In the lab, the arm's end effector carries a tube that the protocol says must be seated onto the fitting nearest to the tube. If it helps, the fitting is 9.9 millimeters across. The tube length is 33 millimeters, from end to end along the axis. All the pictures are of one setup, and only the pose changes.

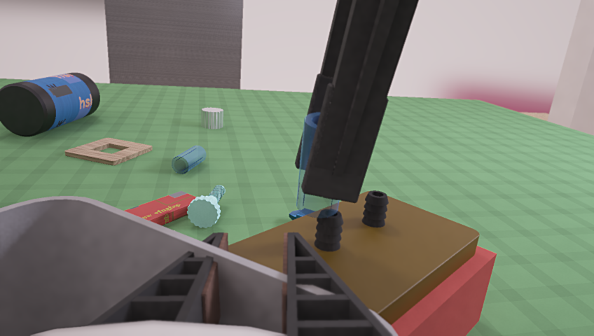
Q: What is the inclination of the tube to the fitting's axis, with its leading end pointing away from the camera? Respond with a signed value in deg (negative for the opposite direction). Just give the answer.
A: 10
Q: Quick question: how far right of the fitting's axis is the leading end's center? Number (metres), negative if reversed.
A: -0.0052
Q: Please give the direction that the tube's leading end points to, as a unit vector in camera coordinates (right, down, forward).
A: [-0.08, 0.87, 0.48]

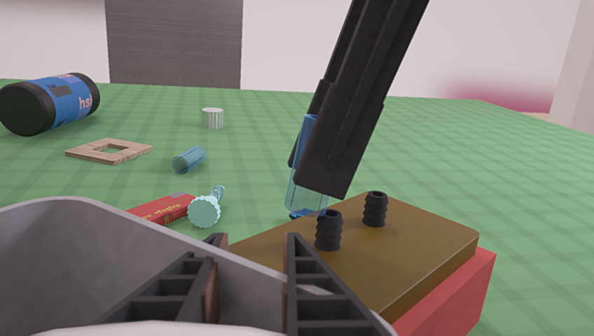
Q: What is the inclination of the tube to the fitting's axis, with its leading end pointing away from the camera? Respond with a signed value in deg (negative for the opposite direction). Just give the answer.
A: -6
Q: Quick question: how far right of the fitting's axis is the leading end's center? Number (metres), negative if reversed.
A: -0.0097
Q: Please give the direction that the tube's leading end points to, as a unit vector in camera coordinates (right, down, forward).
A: [-0.21, 0.95, 0.23]

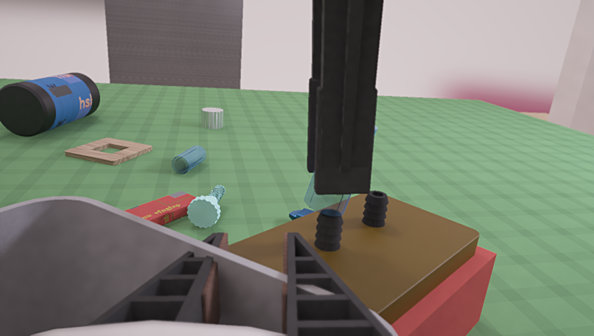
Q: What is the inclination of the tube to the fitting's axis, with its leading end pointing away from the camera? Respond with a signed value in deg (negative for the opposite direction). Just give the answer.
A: -2
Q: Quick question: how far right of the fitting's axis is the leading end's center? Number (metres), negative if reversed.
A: -0.0029
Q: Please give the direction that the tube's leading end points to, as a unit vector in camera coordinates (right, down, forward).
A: [-0.32, 0.90, 0.29]

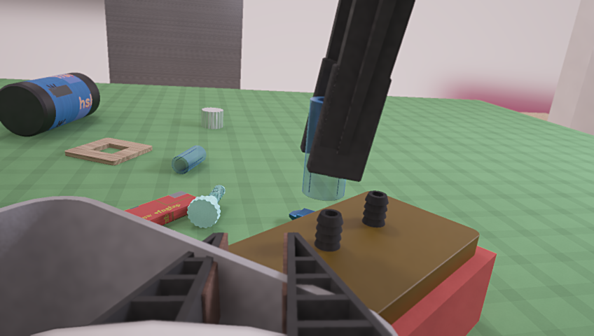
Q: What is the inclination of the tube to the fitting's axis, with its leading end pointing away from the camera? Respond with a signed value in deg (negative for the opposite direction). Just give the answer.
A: -1
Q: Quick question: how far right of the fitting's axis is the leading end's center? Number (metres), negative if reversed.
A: -0.0036
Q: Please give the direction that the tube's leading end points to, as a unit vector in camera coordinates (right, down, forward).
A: [-0.08, 0.95, 0.31]

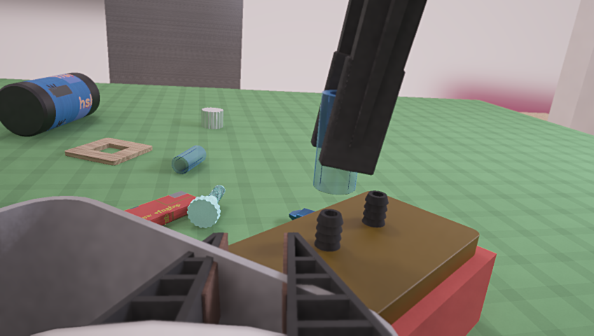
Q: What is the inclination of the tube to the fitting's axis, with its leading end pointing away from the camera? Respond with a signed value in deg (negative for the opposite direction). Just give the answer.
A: 0
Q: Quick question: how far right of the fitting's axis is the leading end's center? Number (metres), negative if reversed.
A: 0.0000
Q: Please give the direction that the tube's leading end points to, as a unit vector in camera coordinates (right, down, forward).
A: [-0.08, 0.94, 0.32]
